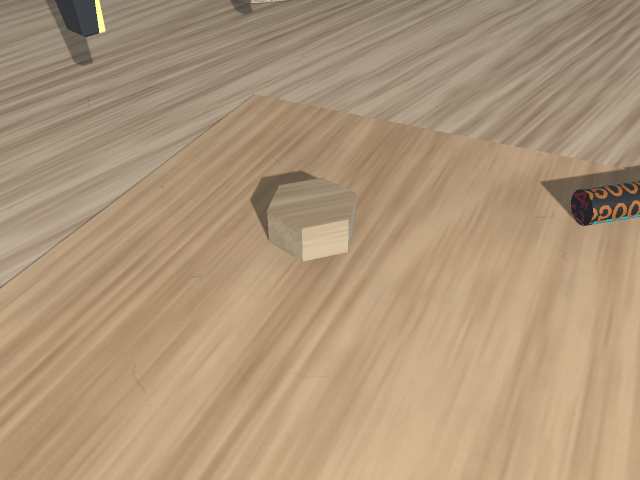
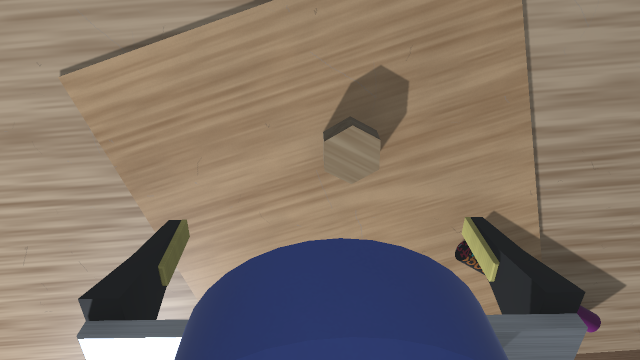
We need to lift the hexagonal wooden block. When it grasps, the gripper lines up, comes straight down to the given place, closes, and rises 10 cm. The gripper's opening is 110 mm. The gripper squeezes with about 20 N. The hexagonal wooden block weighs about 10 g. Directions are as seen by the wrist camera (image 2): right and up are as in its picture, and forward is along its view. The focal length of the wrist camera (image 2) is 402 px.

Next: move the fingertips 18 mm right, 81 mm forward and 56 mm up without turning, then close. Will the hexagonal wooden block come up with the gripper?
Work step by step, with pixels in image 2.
Open fingertips: (263, 118) and (444, 117)
Their height above the table: 8 mm
Way in: clear.
The fingers overlap it by 8 mm from their tips.
They only catch its edge, so the first finger pushes it aside.
Answer: No
